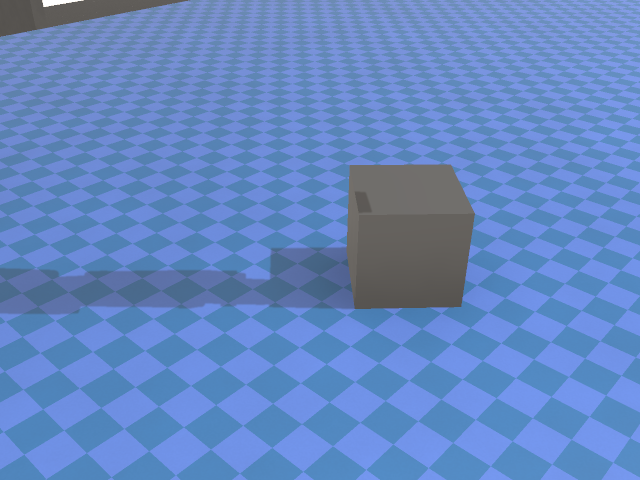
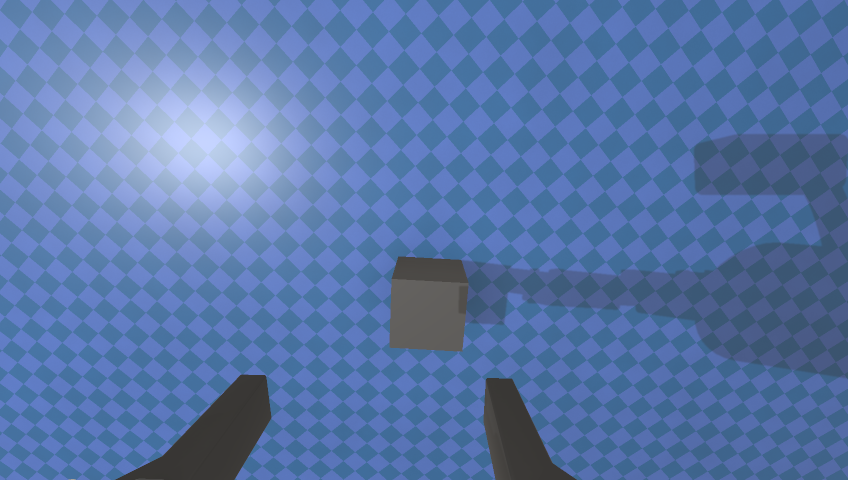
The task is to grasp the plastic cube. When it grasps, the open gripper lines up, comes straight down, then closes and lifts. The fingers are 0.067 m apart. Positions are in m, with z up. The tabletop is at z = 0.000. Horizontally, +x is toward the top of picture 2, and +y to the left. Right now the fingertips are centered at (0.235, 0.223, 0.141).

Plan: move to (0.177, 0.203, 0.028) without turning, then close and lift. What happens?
The fingers miss it, and close on air.
